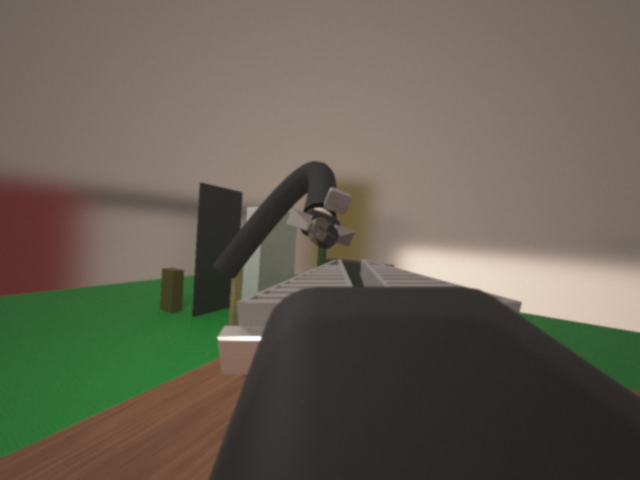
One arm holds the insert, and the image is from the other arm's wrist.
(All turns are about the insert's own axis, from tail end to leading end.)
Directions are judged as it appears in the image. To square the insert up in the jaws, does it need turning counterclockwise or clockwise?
Counterclockwise
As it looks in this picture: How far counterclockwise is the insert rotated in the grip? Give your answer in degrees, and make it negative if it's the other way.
-14
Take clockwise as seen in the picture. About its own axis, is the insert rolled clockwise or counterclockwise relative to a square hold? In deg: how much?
14 deg clockwise
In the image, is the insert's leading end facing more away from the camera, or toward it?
Toward
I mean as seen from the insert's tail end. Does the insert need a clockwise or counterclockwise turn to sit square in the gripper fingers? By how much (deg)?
14 deg clockwise
